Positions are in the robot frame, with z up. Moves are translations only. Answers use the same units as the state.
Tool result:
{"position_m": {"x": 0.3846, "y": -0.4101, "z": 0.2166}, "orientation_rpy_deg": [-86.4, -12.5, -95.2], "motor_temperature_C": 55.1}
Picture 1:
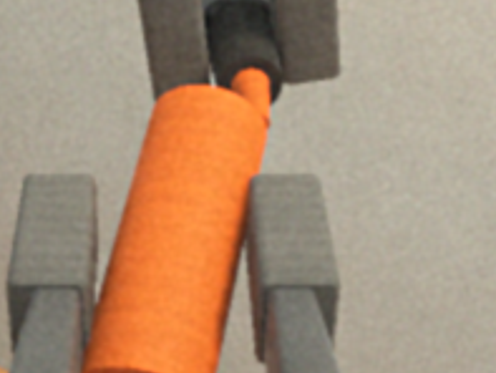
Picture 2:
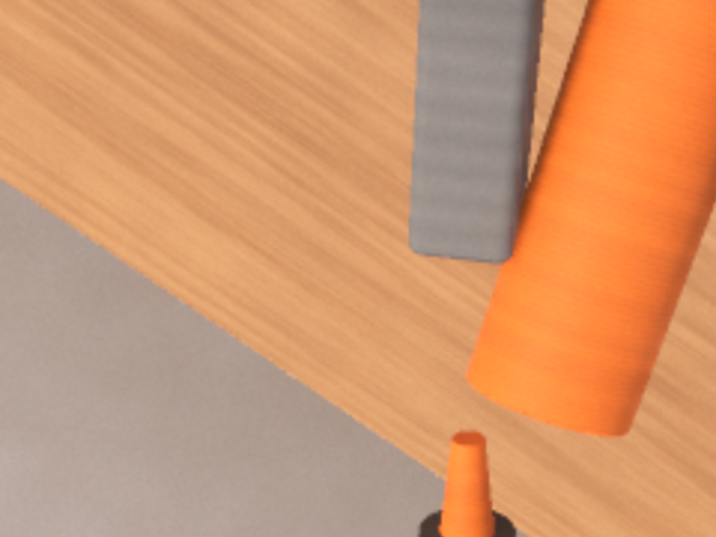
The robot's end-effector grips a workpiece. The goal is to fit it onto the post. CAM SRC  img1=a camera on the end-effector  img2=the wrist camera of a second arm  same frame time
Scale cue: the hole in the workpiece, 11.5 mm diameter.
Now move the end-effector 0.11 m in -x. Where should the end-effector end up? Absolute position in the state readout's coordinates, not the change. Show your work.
Now at {"x": 0.3846, "y": -0.4101, "z": 0.2166}
Move by {"x": -0.1100, "y": 0.0000, "z": 0.0000}
x: 0.3846 - 0.1100 = 0.2746
y: -0.4101 + 0.0000 = -0.4101
z: 0.2166 + 0.0000 = 0.2166
So: {"x": 0.2746, "y": -0.4101, "z": 0.2166}
